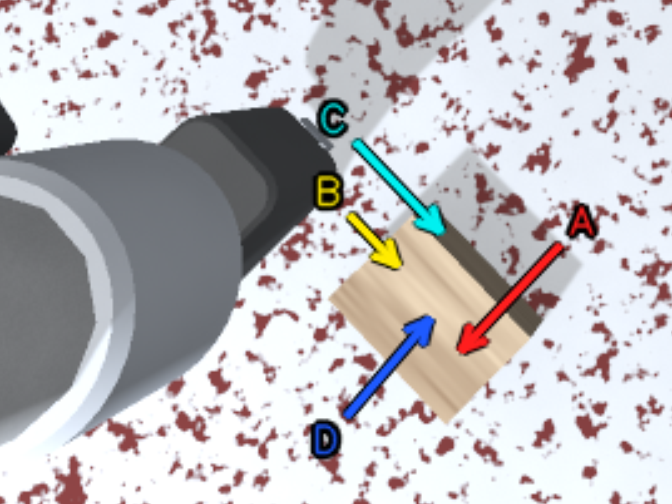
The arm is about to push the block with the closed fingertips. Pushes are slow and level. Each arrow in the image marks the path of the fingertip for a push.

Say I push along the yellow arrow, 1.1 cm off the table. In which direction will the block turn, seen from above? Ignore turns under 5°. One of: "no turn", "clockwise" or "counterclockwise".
no turn
